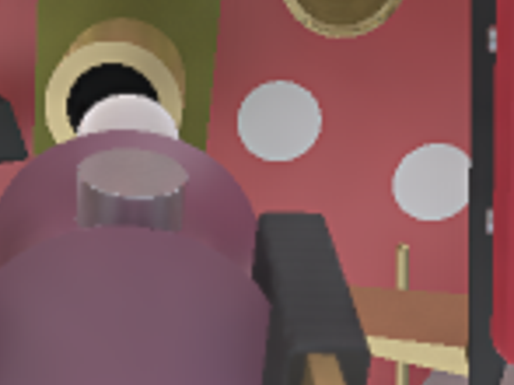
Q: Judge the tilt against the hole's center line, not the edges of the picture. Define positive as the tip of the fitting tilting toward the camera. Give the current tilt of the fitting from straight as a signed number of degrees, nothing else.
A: 5
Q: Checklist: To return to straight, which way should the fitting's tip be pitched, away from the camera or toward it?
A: The tip should be pitched 5° away from the camera.
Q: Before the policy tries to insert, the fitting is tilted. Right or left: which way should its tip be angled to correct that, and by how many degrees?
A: Right, 6 degrees
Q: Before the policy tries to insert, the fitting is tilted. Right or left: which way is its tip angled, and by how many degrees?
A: Left, 6 degrees
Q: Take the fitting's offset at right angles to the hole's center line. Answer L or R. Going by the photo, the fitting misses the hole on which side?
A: R
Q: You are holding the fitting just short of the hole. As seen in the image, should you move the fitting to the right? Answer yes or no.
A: No
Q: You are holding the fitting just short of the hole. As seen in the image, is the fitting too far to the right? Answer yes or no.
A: Yes
